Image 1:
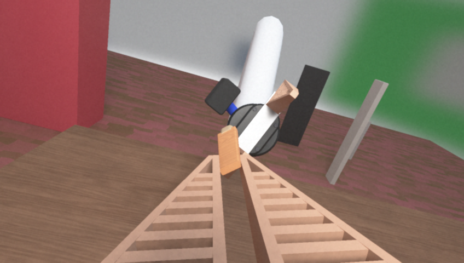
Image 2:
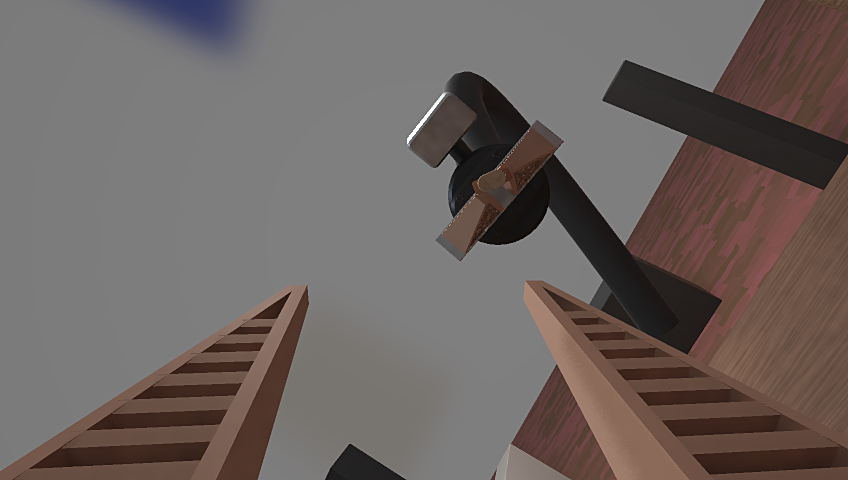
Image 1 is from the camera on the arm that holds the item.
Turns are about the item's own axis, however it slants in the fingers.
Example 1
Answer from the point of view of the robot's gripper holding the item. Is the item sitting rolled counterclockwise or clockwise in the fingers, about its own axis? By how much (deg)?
27° counterclockwise
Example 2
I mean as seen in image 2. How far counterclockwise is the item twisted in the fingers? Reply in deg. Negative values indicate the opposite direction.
-27
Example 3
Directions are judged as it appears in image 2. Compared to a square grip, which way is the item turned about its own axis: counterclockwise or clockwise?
Clockwise
